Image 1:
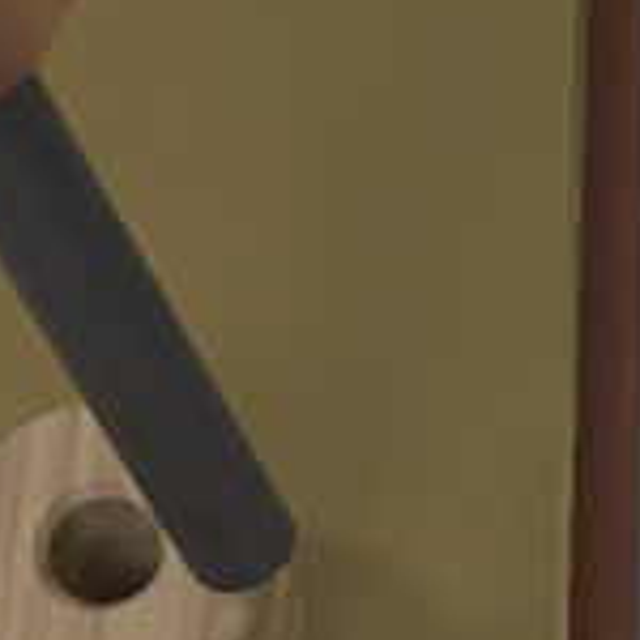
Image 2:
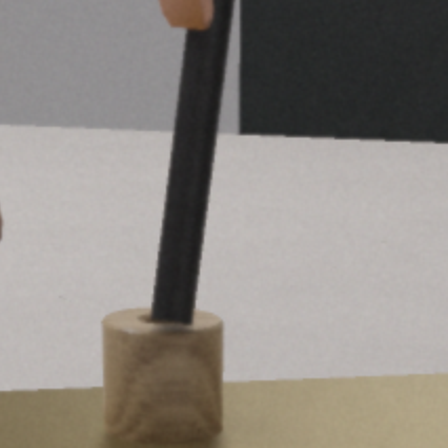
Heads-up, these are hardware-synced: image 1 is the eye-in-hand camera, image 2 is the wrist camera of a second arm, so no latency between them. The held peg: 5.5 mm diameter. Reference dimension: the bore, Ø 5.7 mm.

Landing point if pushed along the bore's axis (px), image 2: [171, 329]
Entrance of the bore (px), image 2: [162, 318]
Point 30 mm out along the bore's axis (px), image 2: [161, 70]
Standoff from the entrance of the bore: 0.9 mm
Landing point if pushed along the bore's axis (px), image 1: [243, 552]
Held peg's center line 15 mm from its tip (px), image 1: [127, 354]
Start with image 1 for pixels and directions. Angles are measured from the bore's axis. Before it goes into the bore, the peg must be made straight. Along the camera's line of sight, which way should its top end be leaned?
Toward the camera
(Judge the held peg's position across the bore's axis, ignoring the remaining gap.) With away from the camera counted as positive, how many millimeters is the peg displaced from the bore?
-3.0 mm
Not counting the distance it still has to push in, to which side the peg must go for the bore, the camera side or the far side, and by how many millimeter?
To the far side, 3.0 mm.
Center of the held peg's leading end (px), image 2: [171, 322]
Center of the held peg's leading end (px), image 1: [240, 544]
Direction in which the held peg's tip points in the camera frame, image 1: [0.41, 0.59, 0.69]
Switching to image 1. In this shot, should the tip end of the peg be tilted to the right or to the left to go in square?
It should be tilted to the left.
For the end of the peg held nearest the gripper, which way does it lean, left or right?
left
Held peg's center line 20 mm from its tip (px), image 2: [192, 158]
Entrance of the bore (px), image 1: [103, 545]
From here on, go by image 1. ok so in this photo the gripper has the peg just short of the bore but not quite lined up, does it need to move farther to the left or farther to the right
farther to the left
